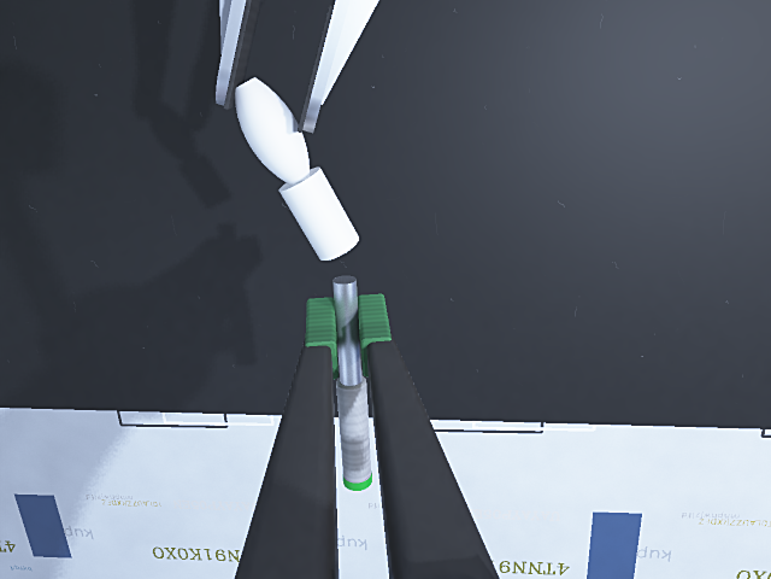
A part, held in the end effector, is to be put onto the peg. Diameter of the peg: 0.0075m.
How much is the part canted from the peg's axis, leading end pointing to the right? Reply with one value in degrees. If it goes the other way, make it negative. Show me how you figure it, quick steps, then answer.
Leading end at (339, 248)
50 mm back along its center line: (251, 95)
If it were straight, that would be at (327, 73)
The difference has a component of 78.1 px to the left
At about 3.7 px/mm, that's 78.1 / 3.7 = 21.1 mm
Its rear end leans asin(21.1 / 50) = 25° that way, so its leading end points to the right
So: 25
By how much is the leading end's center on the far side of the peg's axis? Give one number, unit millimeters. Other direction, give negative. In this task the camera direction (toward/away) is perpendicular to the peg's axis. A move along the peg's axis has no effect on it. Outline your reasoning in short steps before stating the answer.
Leading end at (339, 248), peg at (344, 279)
Gap along the axis ≈ 10.6 mm
Pushed straight on, it lands at (341, 281)
Its miss has a component of 1.3 px nearer to the camera
Scale that way ≈ 1.16 px/mm
Offset = 1.3 / 1.16 = 1.1 mm
So: -1.1
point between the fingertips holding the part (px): (266, 117)
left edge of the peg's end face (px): (332, 280)
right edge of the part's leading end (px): (359, 238)
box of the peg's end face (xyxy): [332, 275, 356, 284]
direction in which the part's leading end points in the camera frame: [0.45, 0.81, 0.38]
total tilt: 25°
